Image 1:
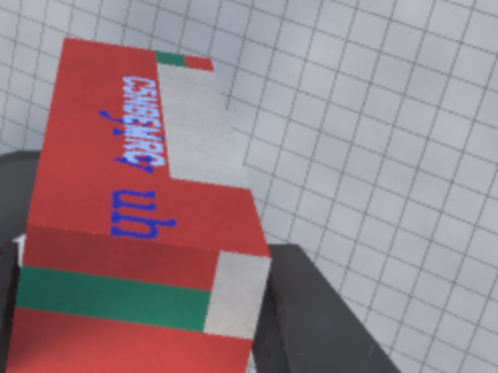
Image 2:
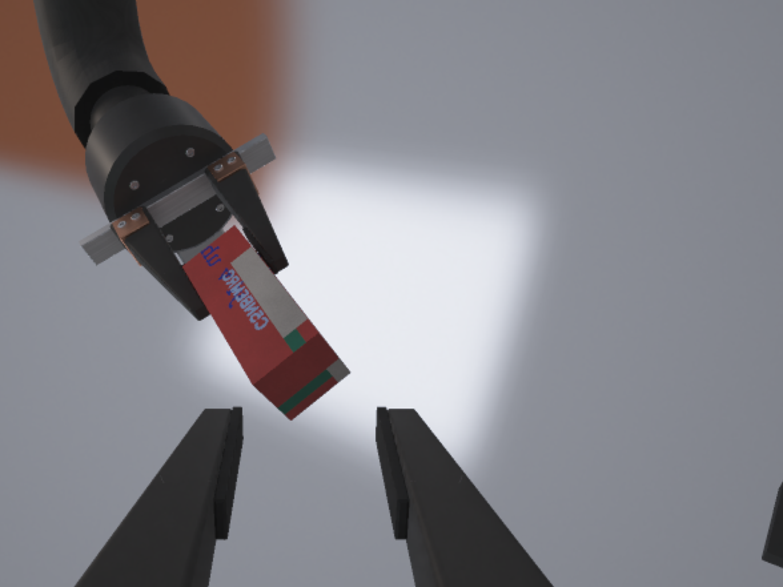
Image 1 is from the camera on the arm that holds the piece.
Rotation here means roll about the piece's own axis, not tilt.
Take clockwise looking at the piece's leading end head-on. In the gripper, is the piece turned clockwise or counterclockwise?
Counterclockwise

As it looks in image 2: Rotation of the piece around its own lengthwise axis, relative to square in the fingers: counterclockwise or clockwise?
Counterclockwise

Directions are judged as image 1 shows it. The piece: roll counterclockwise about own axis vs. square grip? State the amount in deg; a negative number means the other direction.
-9

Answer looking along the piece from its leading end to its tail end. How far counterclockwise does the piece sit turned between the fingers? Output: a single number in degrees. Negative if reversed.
9
